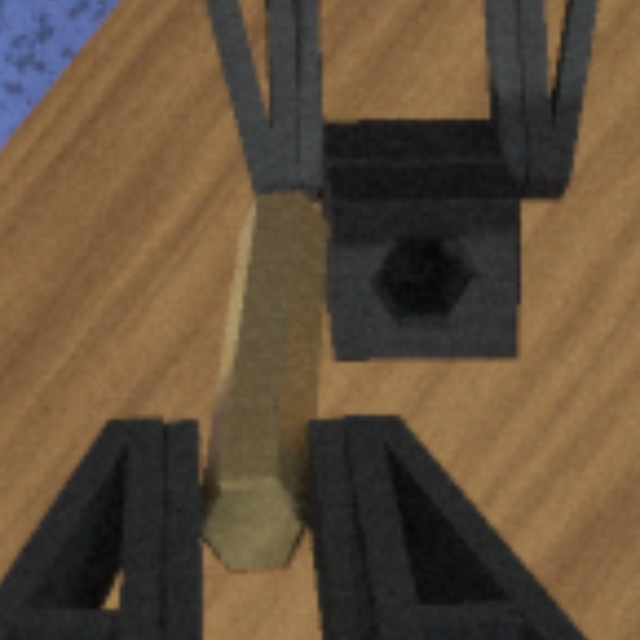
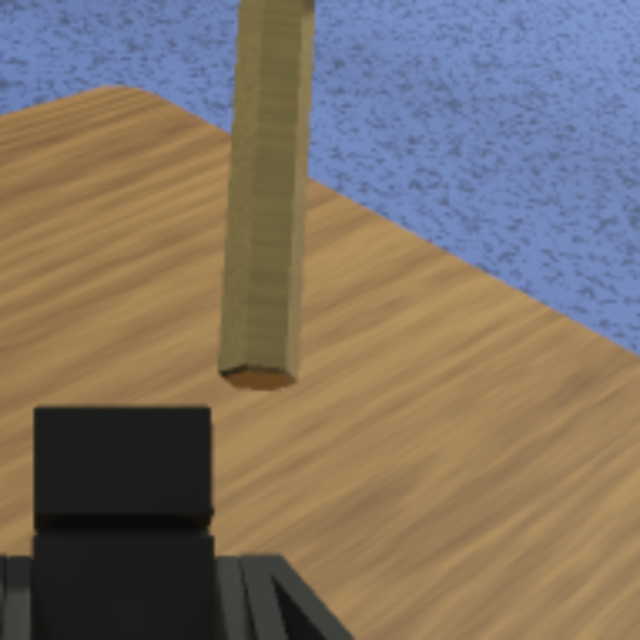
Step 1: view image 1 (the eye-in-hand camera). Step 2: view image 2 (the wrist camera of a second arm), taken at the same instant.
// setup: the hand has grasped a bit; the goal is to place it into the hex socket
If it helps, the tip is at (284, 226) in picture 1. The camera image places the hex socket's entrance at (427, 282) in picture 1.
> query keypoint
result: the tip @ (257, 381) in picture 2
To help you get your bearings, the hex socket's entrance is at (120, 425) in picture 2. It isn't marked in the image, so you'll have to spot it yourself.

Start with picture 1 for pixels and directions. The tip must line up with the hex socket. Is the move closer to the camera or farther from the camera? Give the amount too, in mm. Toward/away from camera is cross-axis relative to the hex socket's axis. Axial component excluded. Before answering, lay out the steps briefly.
Picture 1: tip at (284, 226), hex socket at (427, 282)
Picture 2: tip at (257, 381), hex socket at (120, 425)
Let g be the gap along the axis, d the offset away from picture 1's camera, and s the offset to the right in picture 1
s ≈ -10.2 mm
In picture 1 it looks -6.9 mm out along the axis: 0.36 g + 0.93 d + 0.06 s = -6.9
In picture 2 it looks 3.6 mm out along the axis: 0.97 g - 0.25 d + 0.05 s = 3.6
Solving: g = 2.3 mm, d = -7.6 mm
Answer: farther, 7.6 mm

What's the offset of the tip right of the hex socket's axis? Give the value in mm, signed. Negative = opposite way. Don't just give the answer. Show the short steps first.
Tip at (284, 226), hex socket at (427, 282)
Gap along the axis ≈ 2.3 mm
Pushed straight in, it lands at (283, 217)
Its miss has a component of 129.0 px left
Scale that way ≈ 12.61 px/mm
Offset = 129.0 / 12.61 = 10.2 mm
Answer: -10.2

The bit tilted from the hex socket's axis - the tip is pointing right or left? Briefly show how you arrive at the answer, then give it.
Tip at (284, 226)
50 mm back along its center line: (254, 508)
If it were straight, that would be at (317, 503)
The difference has a component of 63.2 px left
At about 16.66 px/mm, that's 63.2 / 16.66 = 3.8 mm
Its tail end leans asin(3.8 / 50) = 4° that way, so its tip points right
Answer: right
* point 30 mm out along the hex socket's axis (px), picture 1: (467, 436)
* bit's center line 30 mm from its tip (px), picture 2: (274, 56)
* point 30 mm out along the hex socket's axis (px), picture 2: (118, 105)
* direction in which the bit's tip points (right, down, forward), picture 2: [-0.08, 0.95, -0.30]
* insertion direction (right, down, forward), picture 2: [0.00, 0.96, -0.29]
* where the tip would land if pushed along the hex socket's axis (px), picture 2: (258, 407)

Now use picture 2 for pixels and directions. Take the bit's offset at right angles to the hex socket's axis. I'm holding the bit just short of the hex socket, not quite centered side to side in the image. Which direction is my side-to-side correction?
Leftward.

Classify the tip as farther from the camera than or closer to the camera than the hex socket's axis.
closer
